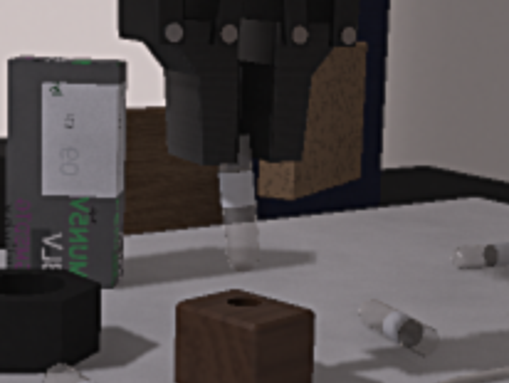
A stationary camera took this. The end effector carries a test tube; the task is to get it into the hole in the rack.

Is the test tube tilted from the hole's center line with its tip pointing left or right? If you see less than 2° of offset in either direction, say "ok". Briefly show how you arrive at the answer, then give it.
Tip at x=244, y=271
20 mm back along its center line: x=238, y=199
If it were straight, that would be at x=247, y=199
The difference has a component of 9.3 px left
At about 3.71 px/mm, that's 9.3 / 3.71 = 2.5 mm
Its top leans asin(2.5 / 20) = 7° that way, so its tip points right
=> Right
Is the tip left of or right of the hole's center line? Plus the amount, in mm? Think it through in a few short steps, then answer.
Tip at x=244, y=271, hole at x=244, y=302
Gap along the axis ≈ 7.8 mm
Pushed straight in, it lands at x=243, y=299
Its miss has a component of 0.5 px left
Scale that way ≈ 3.68 px/mm
Offset = 0.5 / 3.68 = 0.1 mm
=> Left, 0.1 mm
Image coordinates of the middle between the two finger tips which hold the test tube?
x=234, y=157
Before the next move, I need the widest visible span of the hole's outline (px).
35 px
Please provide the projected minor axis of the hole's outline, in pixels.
9 px
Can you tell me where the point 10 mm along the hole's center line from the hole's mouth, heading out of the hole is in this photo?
x=245, y=266
